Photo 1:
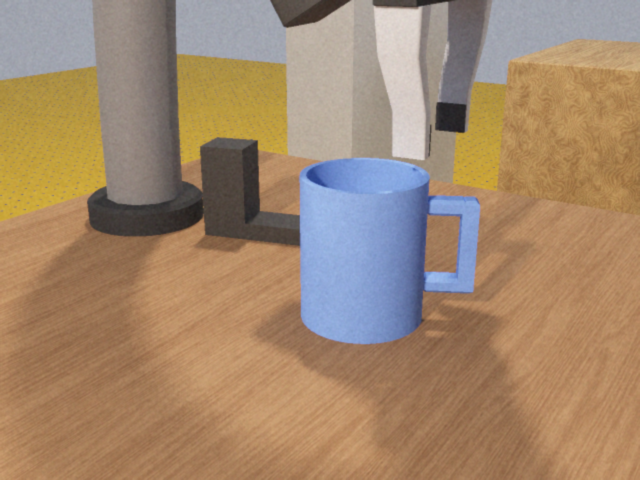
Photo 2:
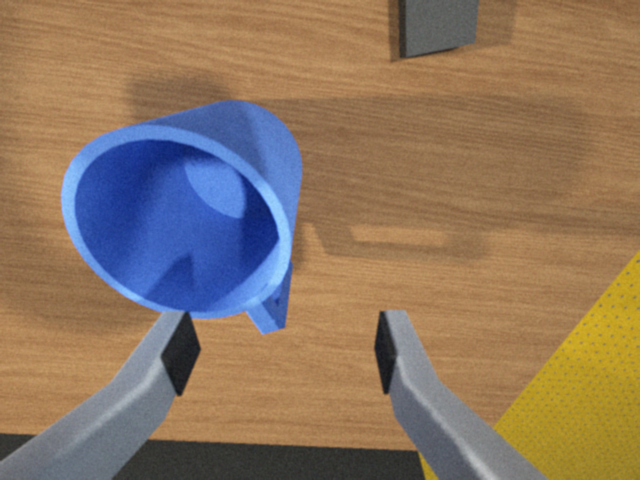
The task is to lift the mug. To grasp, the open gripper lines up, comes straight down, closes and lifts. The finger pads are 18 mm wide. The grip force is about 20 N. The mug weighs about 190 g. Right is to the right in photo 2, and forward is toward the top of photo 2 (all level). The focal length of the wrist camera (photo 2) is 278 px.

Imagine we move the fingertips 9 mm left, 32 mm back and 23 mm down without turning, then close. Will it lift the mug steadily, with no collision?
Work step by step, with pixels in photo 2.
Open fingertips: (211, 338) and (341, 337)
Their height above the table: 75 mm
Way in: clear.
Between the pads: nothing. They close 2 mm short of it.
Answer: No.
